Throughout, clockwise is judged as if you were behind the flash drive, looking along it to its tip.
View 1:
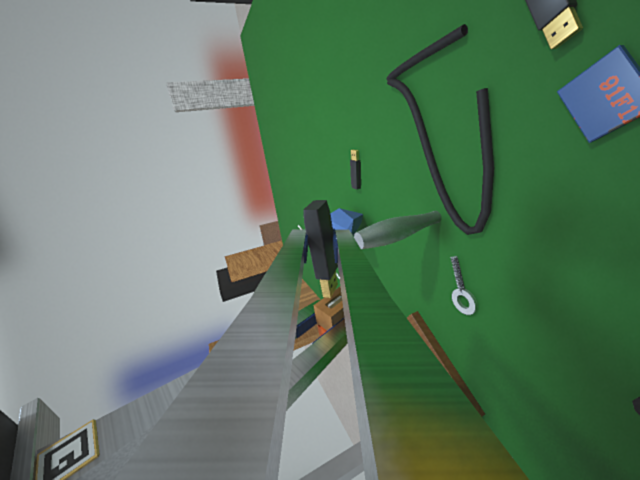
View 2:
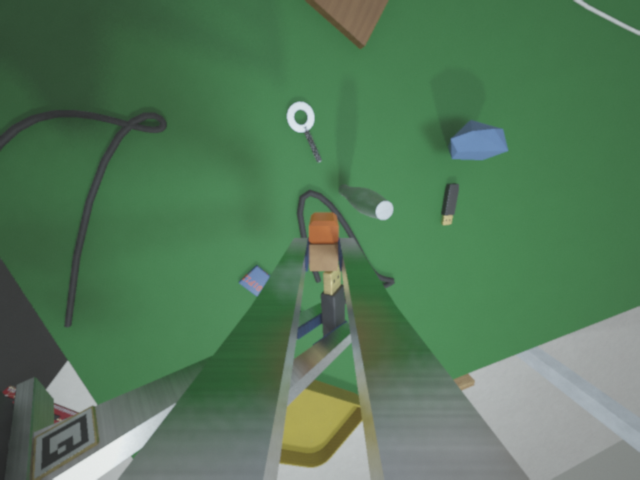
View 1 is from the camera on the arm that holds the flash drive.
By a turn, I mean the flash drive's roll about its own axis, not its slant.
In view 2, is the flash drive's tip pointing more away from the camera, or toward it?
toward
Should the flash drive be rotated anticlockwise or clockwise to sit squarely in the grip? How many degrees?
21.9° anticlockwise
